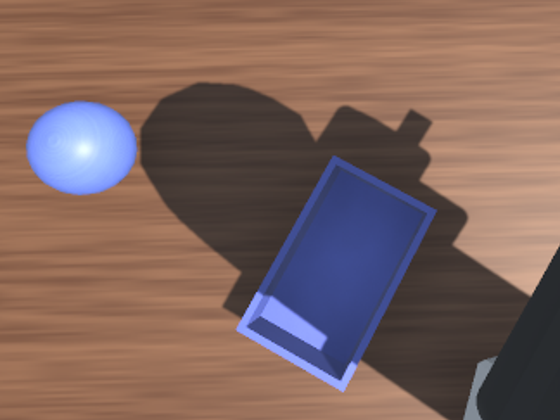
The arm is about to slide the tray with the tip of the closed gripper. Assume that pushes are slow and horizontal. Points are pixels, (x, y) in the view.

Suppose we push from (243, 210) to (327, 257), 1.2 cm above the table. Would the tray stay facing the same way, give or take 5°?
Yes.
